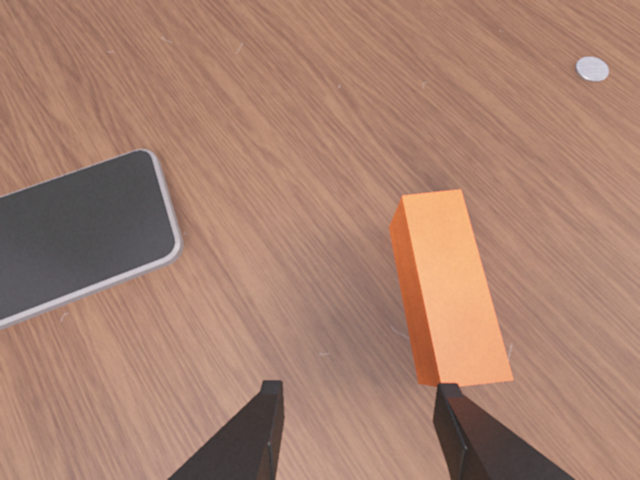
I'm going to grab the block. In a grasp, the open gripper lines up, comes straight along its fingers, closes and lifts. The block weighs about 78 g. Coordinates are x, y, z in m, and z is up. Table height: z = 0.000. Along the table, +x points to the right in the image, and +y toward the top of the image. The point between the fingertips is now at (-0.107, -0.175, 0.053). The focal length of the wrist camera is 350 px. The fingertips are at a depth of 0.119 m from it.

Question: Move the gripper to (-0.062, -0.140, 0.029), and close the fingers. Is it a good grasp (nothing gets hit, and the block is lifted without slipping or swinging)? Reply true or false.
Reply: true

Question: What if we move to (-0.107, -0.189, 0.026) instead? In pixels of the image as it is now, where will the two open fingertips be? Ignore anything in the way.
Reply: (291, 431) and (419, 434)

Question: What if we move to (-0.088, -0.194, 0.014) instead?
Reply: (339, 441) and (460, 444)

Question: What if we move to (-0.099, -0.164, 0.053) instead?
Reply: (308, 366) and (455, 368)

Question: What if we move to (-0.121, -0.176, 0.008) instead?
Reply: (266, 393) and (377, 395)

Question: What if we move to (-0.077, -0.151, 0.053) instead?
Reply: (369, 326) and (511, 328)

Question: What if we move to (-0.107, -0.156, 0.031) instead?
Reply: (292, 346) and (414, 347)
